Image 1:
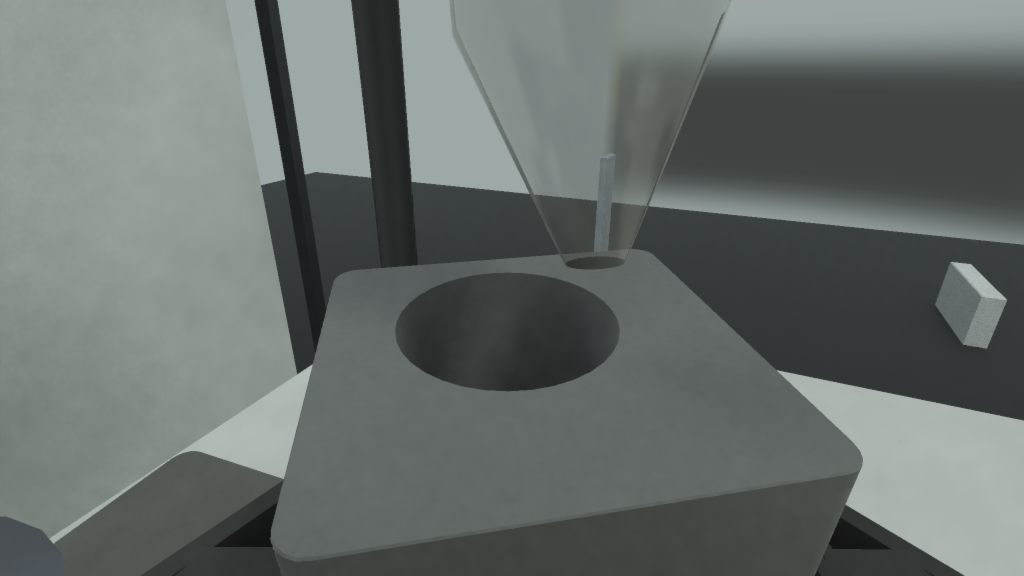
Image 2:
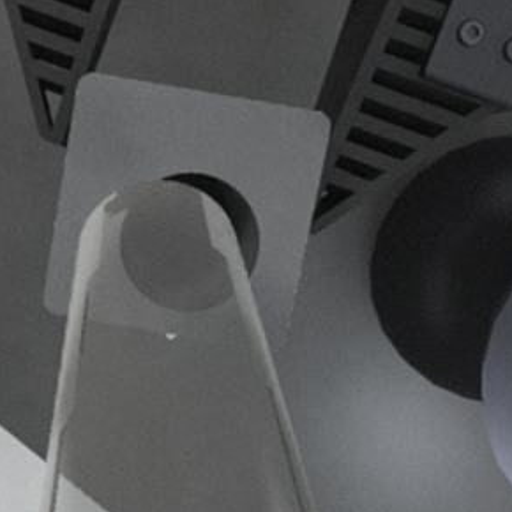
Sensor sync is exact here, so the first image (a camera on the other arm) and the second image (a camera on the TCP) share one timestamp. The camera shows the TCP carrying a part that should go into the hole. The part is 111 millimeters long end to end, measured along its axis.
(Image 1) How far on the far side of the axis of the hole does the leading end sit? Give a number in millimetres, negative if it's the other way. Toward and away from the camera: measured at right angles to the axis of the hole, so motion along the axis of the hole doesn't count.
-3.1

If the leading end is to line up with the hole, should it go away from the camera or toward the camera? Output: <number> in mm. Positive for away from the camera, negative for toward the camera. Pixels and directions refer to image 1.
+3.1

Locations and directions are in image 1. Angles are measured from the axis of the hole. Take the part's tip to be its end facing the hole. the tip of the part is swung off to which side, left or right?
right

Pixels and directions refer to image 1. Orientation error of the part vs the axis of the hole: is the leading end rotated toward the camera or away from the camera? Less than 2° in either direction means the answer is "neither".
toward

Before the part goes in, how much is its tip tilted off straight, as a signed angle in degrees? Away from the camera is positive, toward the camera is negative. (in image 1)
-13°

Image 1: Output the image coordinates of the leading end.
(594, 262)

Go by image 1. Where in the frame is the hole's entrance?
(507, 320)

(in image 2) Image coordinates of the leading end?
(154, 209)

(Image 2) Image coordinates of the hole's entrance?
(189, 242)

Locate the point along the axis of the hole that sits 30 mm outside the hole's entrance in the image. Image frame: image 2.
(205, 273)

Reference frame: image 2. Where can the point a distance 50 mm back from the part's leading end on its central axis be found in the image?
(165, 372)

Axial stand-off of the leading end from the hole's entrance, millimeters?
8.3 mm

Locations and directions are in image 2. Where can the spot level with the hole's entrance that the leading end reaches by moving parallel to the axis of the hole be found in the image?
(152, 204)

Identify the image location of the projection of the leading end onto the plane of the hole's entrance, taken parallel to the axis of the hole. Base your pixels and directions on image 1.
(588, 341)
